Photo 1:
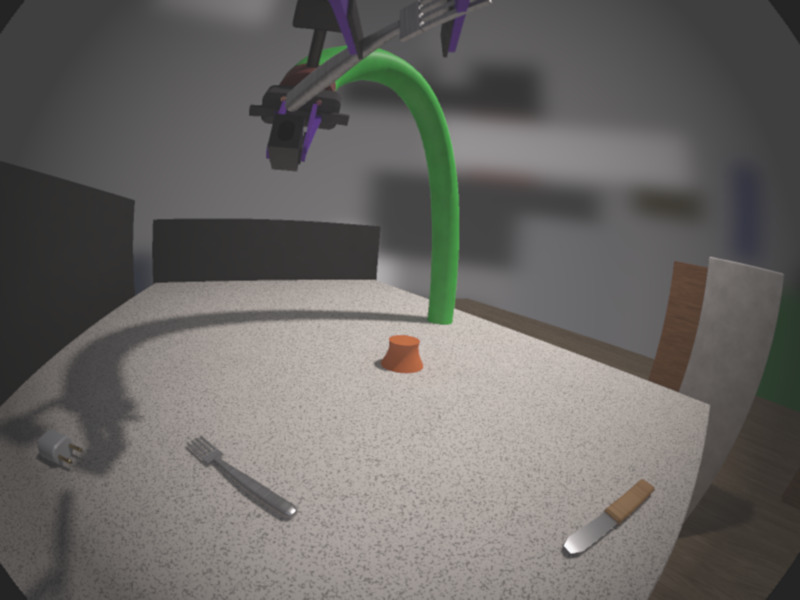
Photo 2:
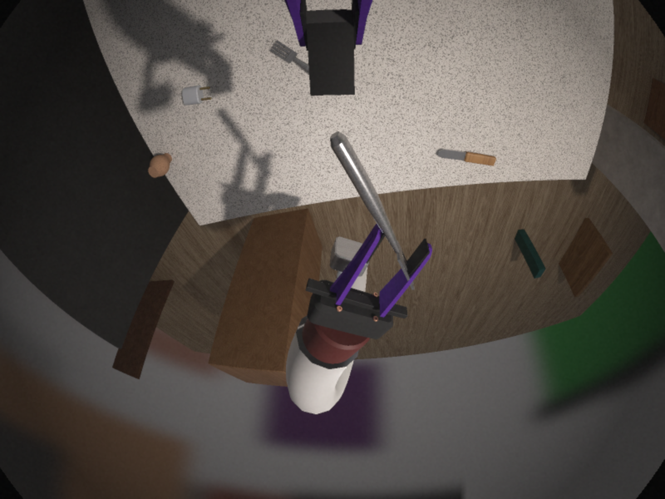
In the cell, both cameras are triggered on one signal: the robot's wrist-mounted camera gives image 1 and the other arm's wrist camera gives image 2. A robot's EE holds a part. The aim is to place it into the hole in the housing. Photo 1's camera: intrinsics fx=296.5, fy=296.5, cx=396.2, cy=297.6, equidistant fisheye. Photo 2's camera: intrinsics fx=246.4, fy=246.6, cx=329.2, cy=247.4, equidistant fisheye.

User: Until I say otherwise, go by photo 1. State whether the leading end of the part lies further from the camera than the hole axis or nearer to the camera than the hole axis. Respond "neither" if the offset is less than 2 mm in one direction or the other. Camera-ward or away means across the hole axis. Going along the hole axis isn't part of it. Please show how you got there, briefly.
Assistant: Photo 1: leading end at (289, 104), hole at (286, 130)
Photo 2: leading end at (334, 134), hole at (332, 93)
Let g be the gap along the axis, d the offset away from photo 1's camera, and s the offset to the right in photo 1
s ≈ 1.8 mm
In photo 1 it looks 16.5 mm out along the axis: 0.48 g + 0.88 d - 0.01 s = 16.5
In photo 2 it looks 21.8 mm out along the axis: 1.0 g + 0.06 d + 0.01 s = 21.8
Solving: g = 21.4 mm, d = 7.1 mm
So: further
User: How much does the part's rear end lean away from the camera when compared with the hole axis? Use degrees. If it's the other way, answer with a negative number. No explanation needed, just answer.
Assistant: -7
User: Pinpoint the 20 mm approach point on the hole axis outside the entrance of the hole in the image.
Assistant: (286, 115)
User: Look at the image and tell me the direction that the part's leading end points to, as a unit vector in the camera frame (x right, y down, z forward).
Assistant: [-0.73, -0.10, 0.68]
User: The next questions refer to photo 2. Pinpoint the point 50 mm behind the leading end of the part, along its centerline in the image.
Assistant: (375, 206)
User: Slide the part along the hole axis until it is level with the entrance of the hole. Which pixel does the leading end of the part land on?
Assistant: (333, 94)
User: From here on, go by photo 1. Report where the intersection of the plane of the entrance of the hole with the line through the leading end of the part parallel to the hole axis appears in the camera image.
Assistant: (288, 121)
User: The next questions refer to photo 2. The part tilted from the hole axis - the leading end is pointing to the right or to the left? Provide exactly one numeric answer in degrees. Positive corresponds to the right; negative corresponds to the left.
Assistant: -28
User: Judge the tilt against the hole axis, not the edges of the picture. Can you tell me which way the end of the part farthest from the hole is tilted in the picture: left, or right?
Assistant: Right
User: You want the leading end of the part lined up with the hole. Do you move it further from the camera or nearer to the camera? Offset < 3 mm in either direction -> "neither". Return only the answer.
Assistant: further
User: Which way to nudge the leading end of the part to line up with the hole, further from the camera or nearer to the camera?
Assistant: further
